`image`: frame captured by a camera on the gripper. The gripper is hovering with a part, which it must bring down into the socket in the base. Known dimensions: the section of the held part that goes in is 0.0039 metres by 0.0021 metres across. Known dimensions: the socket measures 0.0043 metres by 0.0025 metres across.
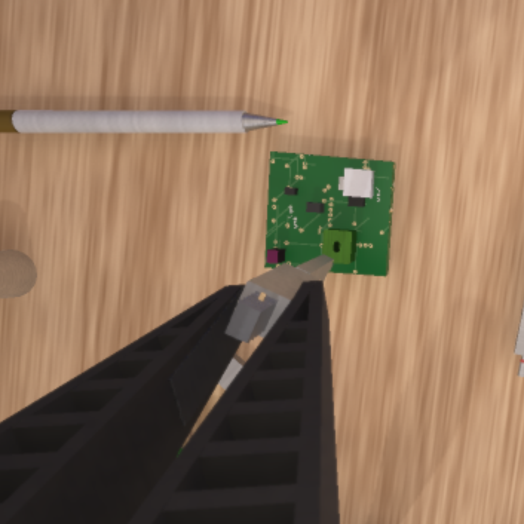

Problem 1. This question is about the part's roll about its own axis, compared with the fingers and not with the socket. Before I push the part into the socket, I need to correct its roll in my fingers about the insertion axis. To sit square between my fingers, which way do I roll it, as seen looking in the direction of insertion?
Counterclockwise
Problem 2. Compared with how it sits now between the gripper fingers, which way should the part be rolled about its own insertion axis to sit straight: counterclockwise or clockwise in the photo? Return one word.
counterclockwise
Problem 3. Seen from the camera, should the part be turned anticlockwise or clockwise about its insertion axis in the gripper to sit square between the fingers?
Anticlockwise
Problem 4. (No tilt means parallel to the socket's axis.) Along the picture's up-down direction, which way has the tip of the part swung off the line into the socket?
Upward
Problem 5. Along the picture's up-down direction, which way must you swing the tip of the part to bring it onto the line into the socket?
Downward
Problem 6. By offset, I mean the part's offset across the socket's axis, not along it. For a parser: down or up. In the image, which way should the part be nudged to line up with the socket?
up
